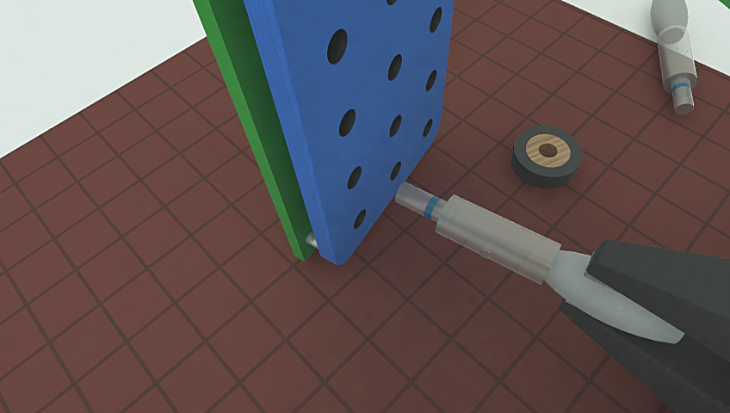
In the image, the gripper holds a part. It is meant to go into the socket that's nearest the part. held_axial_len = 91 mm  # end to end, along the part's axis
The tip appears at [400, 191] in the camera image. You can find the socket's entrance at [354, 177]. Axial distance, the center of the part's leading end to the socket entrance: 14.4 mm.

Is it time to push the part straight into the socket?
No. Move the part 2.6 mm toward the bottom of the picture and 8.0 mm nearer to the camera. Then push it straight in.
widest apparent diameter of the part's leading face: 22 px
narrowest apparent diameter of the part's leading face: 6 px
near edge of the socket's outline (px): [350, 175]
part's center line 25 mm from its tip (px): [466, 223]
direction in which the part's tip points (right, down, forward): [-0.84, -0.43, 0.34]
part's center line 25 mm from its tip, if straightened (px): [466, 223]
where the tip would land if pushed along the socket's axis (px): [365, 174]
